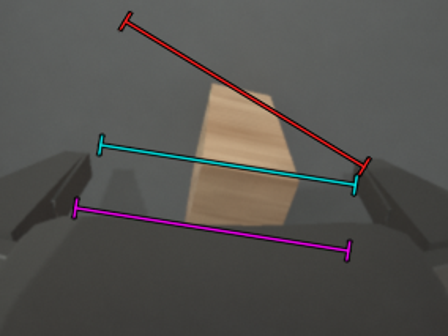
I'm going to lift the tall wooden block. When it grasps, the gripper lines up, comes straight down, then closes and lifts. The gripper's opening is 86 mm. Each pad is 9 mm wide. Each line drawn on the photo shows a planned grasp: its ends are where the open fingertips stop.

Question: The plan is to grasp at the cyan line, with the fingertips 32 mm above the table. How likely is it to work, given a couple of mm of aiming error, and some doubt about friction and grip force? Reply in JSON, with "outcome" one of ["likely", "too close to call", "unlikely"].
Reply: {"outcome": "likely"}
